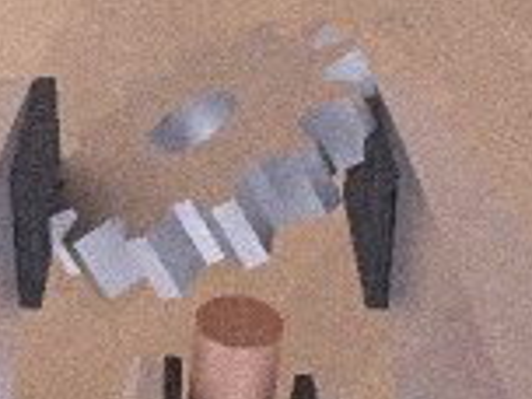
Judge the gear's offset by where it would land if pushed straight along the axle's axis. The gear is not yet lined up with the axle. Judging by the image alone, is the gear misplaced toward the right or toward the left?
Toward the left

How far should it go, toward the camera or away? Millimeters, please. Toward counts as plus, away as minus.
+3.4 mm

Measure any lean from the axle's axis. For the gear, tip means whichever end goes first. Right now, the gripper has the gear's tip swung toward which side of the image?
Right

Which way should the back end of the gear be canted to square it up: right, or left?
It should be canted right.

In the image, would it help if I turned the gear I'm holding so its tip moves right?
No
